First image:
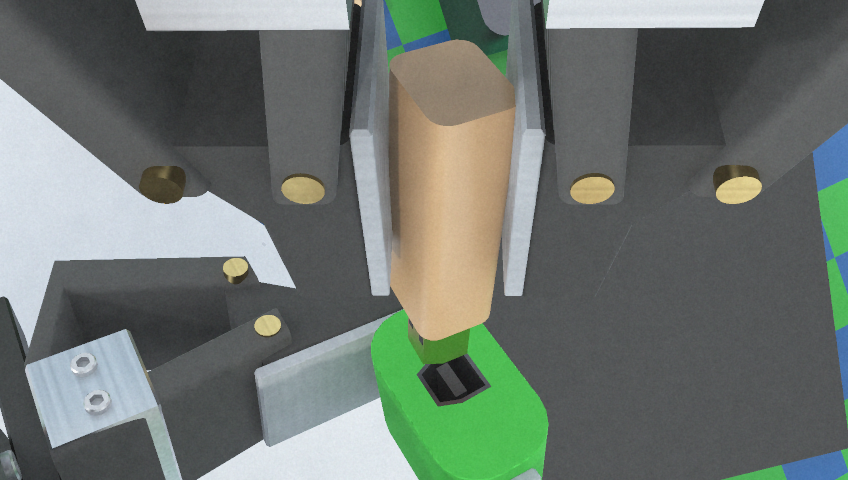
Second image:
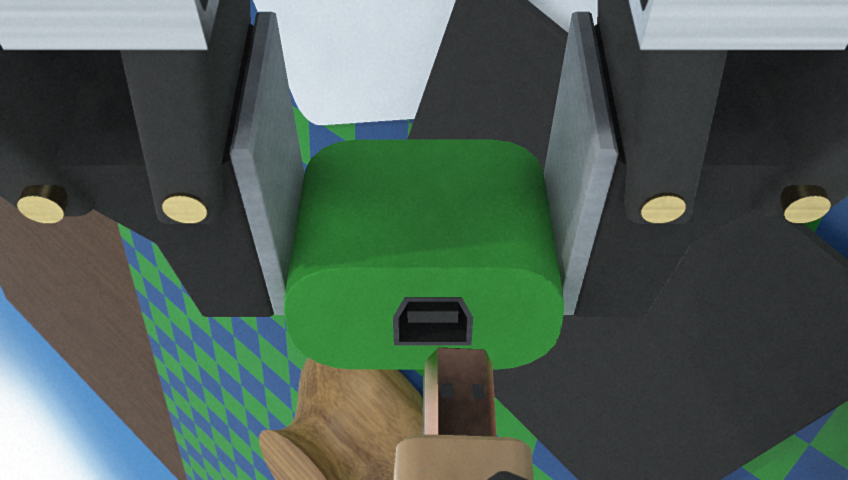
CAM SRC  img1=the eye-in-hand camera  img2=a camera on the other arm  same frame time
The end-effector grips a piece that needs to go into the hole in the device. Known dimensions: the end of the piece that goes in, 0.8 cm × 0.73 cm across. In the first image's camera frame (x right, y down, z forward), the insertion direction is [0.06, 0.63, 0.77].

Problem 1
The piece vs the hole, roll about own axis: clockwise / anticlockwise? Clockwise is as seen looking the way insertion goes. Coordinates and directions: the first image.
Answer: Clockwise

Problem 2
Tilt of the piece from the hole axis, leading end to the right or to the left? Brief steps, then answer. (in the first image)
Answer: Leading end at [435, 343]
50 mm back along its center line: [452, 97]
If it were straight, that would be at [413, 111]
The difference has a component of 40.7 px to the right
At about 8.63 px/mm, that's 40.7 / 8.63 = 4.7 mm
Its rear end leans asin(4.7 / 50) = 5° that way, so its leading end points to the left
Answer: Left

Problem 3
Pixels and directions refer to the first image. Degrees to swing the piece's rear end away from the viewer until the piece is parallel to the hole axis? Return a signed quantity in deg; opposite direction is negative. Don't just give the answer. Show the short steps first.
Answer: If it were straight, the piece would be seen about 32° from end-on
It's seen about 35° from end-on
Its rear end leans 35 - 32 = 3° away from the viewer, so its leading end points toward the viewer
Answer: -3

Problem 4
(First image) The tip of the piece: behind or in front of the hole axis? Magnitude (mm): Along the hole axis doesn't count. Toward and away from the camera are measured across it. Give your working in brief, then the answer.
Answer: The first image: leading end at [435, 343], hole at [451, 377]
The second image: leading end at [458, 363], hole at [432, 321]
Let g be the gap along the axis, d the offset away from the first image's camera, and s the offset to the right in the first image
s ≈ -2.1 mm
In the first image it looks 5.5 mm out along the axis: 0.5 g + 0.87 d + 0.01 s = 5.5
In the second image it looks 5.0 mm out along the axis: 0.77 g + 0.3 d + 0.57 s = 5.0
Solving: g = 7.2 mm, d = 2.2 mm
Answer: Behind, 2.2 mm
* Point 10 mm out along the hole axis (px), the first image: [448, 345]
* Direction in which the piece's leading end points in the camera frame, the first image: [-0.03, 0.67, 0.74]
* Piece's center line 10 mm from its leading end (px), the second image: [460, 441]
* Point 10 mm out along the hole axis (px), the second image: [433, 387]
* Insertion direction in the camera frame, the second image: [0.00, -0.70, 0.71]
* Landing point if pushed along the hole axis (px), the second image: [456, 317]
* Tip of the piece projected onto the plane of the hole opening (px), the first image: [437, 366]

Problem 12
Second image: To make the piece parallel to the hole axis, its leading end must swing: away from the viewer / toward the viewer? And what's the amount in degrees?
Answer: Away, 6°

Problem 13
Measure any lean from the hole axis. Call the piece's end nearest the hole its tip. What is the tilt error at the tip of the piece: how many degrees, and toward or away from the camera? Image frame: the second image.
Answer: 6° toward the camera
